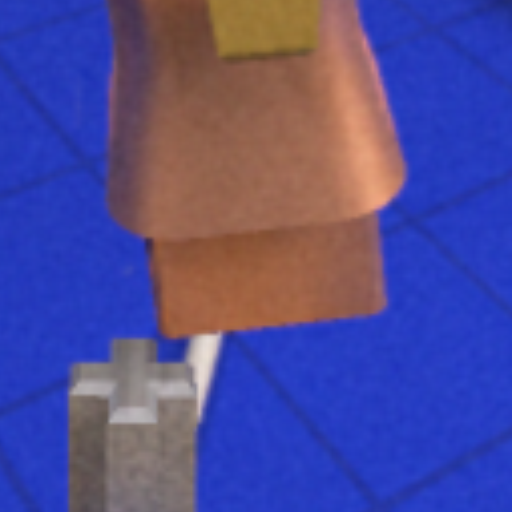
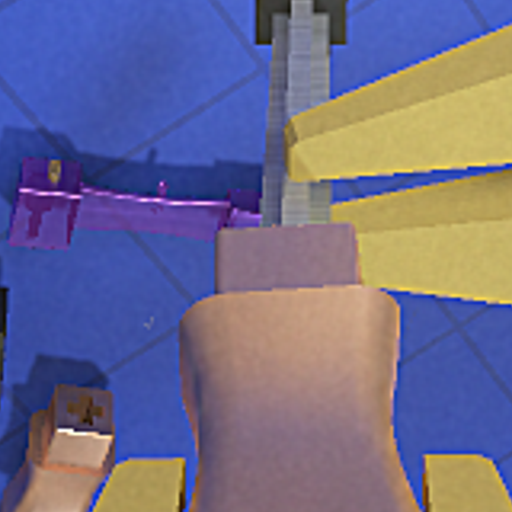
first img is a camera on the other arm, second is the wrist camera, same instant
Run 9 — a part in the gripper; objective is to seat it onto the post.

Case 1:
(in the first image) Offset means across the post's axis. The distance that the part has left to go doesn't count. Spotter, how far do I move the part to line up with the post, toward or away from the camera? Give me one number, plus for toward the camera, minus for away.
+1.2 mm
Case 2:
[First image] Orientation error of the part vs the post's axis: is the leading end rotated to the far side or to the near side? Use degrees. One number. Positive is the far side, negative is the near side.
5
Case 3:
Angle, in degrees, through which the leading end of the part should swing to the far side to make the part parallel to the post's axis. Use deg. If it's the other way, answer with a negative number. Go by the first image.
-5
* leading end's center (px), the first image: (264, 255)
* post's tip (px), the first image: (133, 371)
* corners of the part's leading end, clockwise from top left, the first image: (155, 202), (357, 178), (389, 316), (158, 343)
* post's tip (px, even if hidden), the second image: (294, 285)
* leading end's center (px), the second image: (285, 273)
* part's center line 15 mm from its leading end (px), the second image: (292, 405)
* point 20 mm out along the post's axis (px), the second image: (289, 433)
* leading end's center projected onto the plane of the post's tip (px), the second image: (287, 221)
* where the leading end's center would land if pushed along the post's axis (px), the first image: (261, 364)
